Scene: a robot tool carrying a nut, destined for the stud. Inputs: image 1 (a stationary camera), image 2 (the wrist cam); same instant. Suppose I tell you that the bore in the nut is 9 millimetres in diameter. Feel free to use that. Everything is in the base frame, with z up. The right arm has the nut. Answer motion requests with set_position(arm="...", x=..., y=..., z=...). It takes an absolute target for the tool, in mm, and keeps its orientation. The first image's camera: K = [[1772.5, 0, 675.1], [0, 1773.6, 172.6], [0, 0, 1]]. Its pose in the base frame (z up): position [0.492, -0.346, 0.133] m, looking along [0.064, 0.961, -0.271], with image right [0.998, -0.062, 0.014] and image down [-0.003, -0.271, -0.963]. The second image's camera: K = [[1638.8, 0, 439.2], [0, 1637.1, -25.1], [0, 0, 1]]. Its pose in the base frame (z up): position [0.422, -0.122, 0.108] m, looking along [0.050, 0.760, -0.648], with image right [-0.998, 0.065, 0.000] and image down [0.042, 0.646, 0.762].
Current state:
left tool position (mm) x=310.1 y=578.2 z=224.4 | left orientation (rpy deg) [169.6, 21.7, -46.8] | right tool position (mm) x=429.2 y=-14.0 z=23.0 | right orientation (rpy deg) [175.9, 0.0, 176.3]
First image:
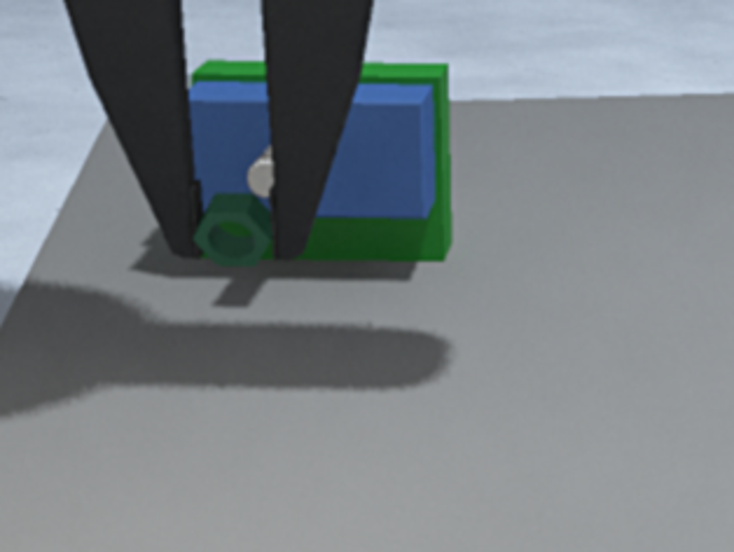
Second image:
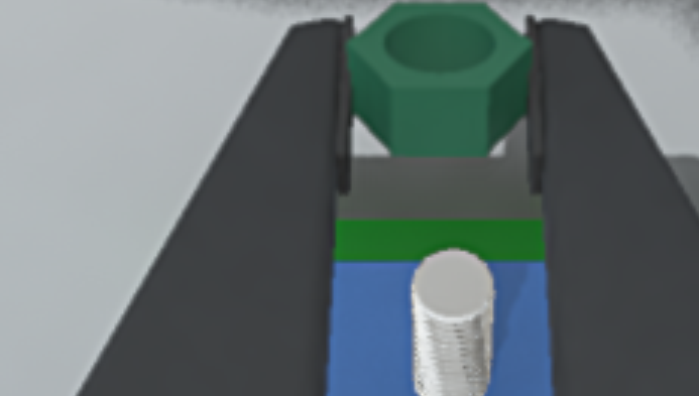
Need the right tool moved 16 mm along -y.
set_position(arm="right", x=429.2, y=-30.0, z=23.0)
